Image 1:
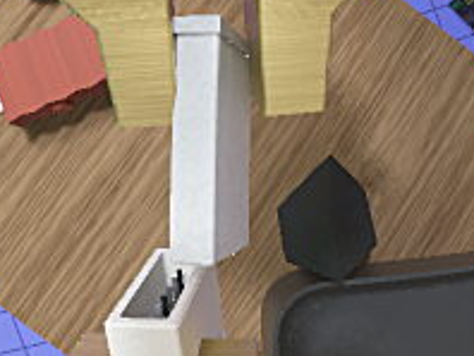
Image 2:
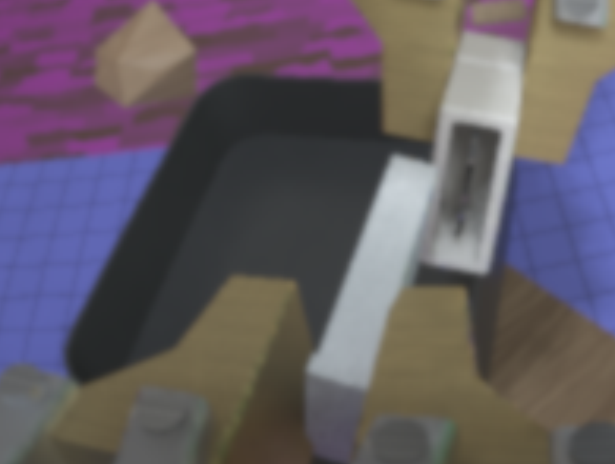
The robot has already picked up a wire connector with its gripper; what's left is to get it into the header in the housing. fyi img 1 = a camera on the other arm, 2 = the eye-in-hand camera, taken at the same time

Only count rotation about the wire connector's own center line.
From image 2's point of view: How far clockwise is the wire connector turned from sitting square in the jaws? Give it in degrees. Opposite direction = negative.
+15.8
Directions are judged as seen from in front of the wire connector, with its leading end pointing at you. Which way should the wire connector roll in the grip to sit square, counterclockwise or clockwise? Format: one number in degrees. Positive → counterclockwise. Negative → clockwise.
-15.8
